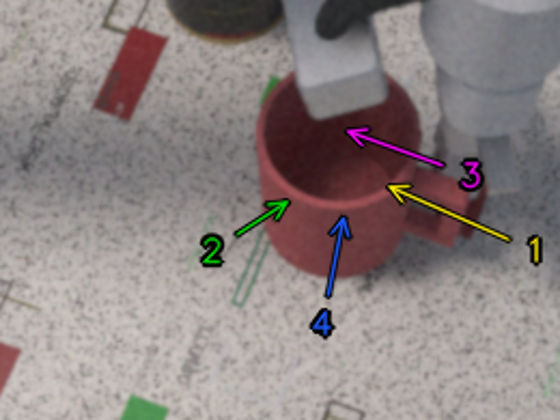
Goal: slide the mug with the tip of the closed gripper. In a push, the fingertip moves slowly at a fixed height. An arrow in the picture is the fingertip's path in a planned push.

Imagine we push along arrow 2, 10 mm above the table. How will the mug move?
It slides, and turns clockwise by about 15° (seen from above).
